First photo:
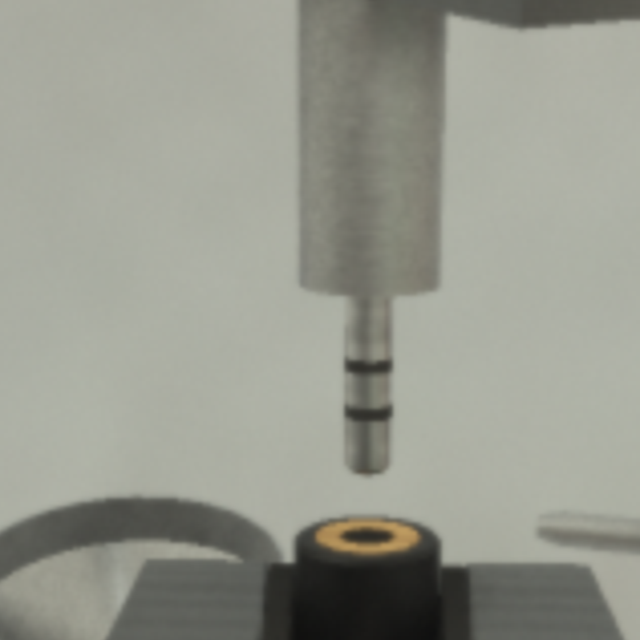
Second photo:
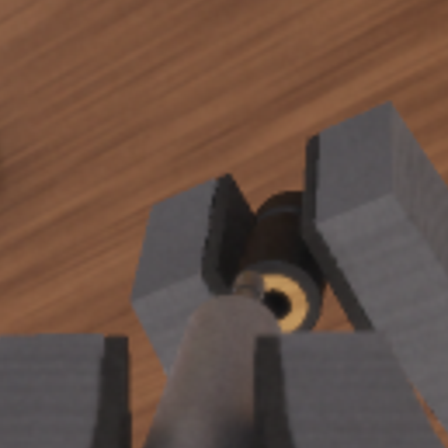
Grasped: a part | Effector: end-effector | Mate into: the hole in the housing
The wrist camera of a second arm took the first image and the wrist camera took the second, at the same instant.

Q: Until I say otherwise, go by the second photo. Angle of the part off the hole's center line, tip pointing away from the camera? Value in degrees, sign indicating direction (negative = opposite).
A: 0
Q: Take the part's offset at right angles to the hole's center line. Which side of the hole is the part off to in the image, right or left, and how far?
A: Left, 3 mm
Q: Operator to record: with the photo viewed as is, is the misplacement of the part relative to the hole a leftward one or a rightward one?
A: Leftward
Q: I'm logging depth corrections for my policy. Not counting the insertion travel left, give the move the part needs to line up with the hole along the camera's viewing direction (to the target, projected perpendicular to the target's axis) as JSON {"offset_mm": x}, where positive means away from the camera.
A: {"offset_mm": 4}
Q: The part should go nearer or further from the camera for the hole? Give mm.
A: Further, 4 mm.
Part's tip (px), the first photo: [367, 470]
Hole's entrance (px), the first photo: [367, 536]
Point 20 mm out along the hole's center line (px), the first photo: [370, 262]
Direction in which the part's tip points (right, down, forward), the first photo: [-0.01, 0.94, 0.35]
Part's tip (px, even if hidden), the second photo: [251, 283]
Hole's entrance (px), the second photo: [274, 305]
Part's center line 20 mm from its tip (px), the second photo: [226, 365]
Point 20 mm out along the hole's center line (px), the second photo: [252, 387]
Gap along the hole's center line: 4 mm
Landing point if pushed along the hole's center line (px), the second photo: [255, 270]
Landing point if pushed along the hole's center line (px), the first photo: [367, 516]
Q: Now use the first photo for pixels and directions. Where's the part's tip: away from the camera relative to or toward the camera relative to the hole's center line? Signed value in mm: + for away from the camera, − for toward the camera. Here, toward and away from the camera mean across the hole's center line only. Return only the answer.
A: 5
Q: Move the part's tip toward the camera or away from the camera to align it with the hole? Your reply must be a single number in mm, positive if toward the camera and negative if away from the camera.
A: 5
